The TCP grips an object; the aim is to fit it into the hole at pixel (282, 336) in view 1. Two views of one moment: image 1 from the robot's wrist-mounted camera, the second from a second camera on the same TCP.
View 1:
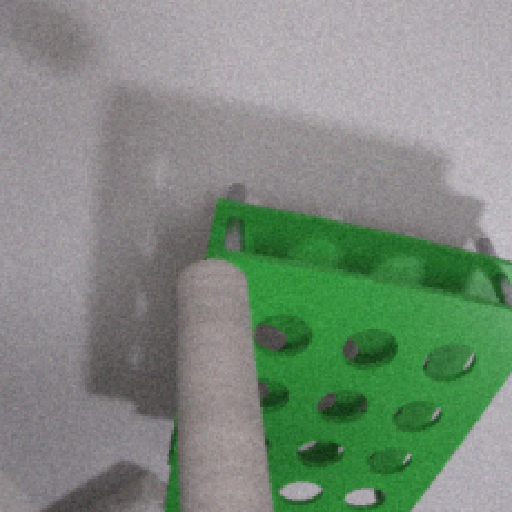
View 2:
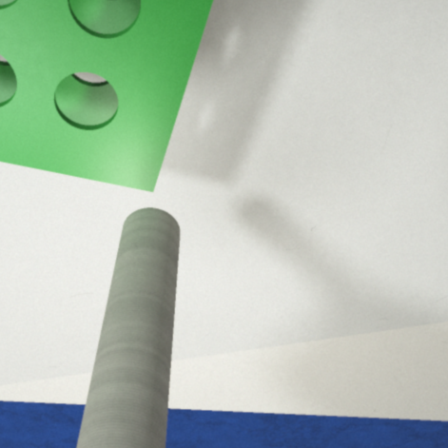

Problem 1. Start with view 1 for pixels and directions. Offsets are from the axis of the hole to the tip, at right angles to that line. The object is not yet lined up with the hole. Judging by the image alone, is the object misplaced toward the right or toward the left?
Toward the left

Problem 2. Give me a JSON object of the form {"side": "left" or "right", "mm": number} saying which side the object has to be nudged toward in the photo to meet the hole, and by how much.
{"side": "right", "mm": 15.8}

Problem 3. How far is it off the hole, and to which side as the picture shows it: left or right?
15.8 mm to the left

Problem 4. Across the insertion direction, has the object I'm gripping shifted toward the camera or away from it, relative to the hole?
It has shifted toward the camera.

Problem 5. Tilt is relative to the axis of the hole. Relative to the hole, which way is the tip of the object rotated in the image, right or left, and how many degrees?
Left, 5 degrees

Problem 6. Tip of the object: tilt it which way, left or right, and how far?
5° to the right

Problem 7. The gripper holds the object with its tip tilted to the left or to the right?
The tip is tilted to the left.

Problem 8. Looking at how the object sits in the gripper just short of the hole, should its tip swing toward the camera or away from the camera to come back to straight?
Its tip should swing 6° away from the camera.

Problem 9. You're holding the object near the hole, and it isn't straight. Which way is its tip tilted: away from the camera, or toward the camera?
toward

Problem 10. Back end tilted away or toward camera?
away
